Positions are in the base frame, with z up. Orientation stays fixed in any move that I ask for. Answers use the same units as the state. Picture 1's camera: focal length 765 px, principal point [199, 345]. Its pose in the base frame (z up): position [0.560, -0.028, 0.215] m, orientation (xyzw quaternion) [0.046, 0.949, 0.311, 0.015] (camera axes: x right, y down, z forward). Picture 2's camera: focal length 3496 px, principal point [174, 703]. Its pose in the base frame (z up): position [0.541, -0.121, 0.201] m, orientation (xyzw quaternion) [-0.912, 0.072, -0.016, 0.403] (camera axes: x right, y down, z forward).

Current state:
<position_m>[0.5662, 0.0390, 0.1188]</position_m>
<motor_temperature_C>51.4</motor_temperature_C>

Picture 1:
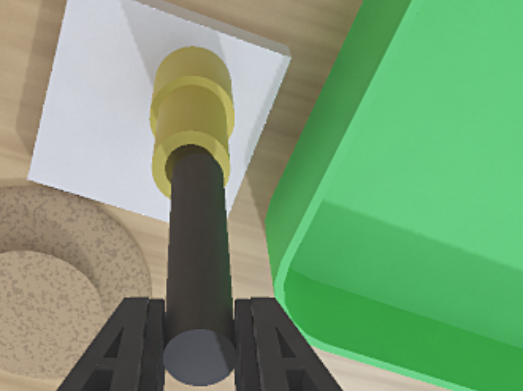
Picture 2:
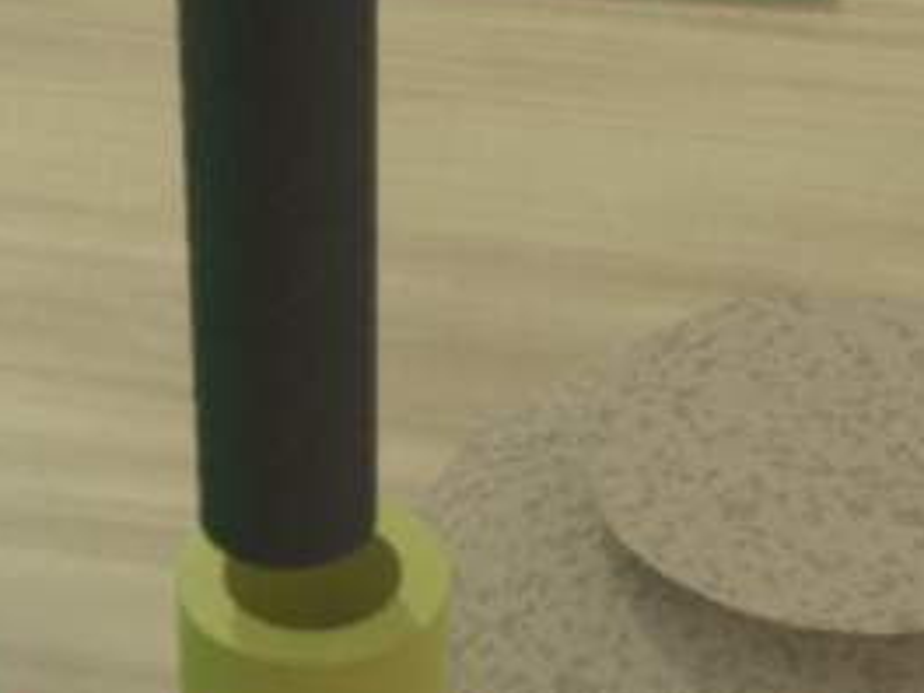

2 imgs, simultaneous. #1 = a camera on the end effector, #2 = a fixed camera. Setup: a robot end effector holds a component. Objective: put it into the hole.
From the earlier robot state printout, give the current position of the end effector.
[0.5662, 0.0390, 0.1188]

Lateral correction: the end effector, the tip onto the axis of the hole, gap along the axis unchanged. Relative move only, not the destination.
[0.0014, 0.0000, 0.0000]

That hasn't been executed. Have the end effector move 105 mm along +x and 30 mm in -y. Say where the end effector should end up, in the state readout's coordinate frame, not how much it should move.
[0.6712, 0.0090, 0.1188]
